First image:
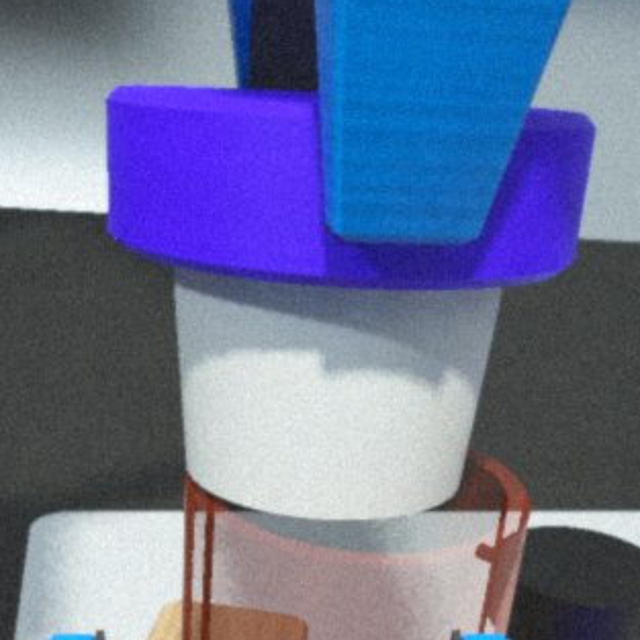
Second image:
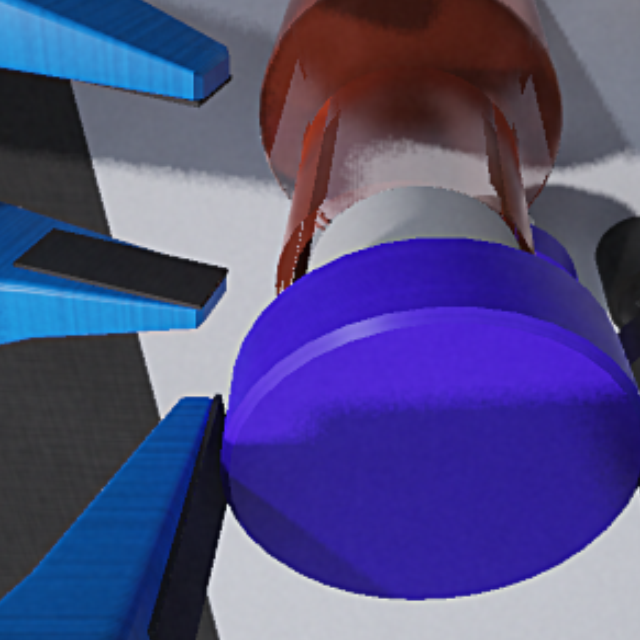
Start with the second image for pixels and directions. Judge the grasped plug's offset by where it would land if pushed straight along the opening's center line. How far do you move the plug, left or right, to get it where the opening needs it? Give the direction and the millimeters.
1.1 mm left
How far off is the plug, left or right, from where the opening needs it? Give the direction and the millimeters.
1.1 mm right
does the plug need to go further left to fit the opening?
yes
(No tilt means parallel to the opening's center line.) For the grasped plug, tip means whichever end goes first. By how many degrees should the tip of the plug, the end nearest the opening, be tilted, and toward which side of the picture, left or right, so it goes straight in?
4° to the right
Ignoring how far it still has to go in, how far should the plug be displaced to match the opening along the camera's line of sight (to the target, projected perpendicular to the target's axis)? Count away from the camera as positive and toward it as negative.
+3.6 mm
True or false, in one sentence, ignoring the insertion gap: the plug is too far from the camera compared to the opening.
False, it is not too far from the camera.
